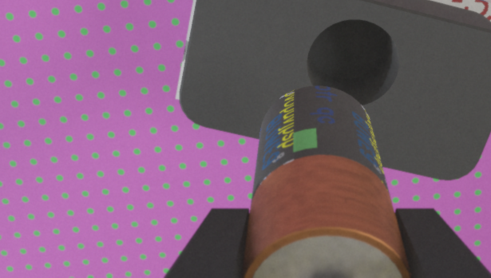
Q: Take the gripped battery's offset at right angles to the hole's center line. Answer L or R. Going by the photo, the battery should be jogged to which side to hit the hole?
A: R
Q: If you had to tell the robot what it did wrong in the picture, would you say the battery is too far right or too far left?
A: I'd say it's too far left.
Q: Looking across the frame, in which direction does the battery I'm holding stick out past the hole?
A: To the left.
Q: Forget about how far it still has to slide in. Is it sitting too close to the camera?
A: No
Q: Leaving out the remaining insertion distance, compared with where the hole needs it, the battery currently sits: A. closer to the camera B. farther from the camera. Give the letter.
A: B
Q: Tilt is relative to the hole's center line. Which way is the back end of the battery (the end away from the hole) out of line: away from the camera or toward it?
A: Away from the camera
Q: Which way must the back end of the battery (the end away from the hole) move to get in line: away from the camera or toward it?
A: Toward it
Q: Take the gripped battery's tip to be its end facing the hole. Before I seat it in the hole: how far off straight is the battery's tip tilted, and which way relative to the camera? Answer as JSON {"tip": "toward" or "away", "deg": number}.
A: {"tip": "toward", "deg": 2}
